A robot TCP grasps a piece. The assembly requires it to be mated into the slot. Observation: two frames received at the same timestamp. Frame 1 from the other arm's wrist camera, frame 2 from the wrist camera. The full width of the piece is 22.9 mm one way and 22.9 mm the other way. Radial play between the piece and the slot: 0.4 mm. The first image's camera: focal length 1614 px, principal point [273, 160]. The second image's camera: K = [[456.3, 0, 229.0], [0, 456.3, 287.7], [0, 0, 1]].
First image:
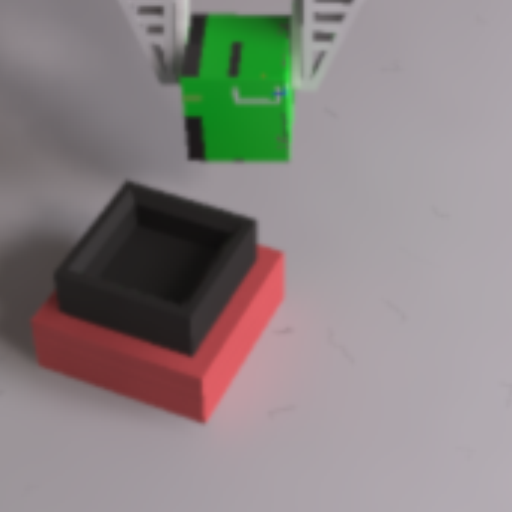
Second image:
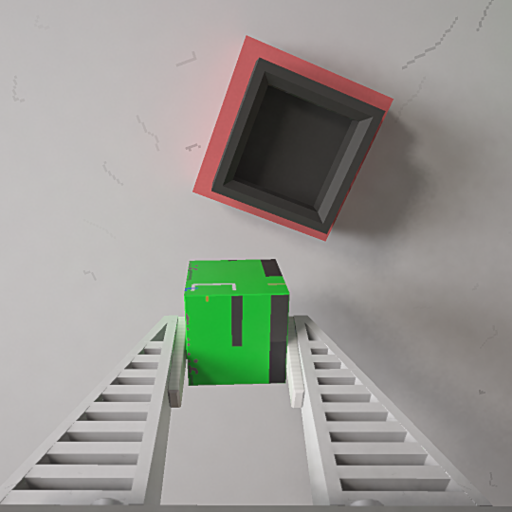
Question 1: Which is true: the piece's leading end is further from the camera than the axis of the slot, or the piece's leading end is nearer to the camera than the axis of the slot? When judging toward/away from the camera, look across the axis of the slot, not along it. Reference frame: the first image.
Further
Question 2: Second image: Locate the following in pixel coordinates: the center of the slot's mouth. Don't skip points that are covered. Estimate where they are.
[295, 152]
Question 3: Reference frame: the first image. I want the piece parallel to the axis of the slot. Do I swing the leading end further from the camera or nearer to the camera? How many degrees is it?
Nearer, 1°
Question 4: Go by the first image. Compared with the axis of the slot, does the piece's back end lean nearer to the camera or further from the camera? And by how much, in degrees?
Nearer, 1°
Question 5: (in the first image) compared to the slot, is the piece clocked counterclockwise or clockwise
counterclockwise
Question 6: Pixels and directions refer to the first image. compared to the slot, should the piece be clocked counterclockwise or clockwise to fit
clockwise
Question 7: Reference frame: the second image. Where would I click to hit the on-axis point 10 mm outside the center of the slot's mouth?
[302, 157]
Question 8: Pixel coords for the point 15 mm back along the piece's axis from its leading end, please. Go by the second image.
[235, 322]
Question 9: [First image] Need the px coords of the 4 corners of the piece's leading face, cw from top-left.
[197, 96], [294, 97], [289, 163], [188, 162]
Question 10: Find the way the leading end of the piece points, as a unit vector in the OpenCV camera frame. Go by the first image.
[0.04, 0.73, 0.68]
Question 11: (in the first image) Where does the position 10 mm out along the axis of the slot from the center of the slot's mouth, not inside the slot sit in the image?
[153, 211]
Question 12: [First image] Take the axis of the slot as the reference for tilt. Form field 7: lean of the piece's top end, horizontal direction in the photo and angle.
Left, 2°
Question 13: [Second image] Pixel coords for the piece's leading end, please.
[232, 299]
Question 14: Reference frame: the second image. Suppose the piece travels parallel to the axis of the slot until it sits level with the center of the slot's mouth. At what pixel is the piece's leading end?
[232, 298]
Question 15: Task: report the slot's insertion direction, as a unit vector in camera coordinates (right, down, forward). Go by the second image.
[-0.01, -0.39, 0.92]
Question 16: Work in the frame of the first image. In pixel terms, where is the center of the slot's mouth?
[156, 245]
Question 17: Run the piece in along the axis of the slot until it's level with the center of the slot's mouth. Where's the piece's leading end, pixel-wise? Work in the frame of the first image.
[242, 131]
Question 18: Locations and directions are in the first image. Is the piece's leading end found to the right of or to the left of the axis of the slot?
Right
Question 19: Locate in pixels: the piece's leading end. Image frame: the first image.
[242, 129]
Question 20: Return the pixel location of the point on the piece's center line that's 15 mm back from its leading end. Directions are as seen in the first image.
[239, 79]
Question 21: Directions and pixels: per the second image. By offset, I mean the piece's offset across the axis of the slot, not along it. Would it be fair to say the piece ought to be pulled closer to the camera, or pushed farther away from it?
pulled
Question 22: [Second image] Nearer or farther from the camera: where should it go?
nearer
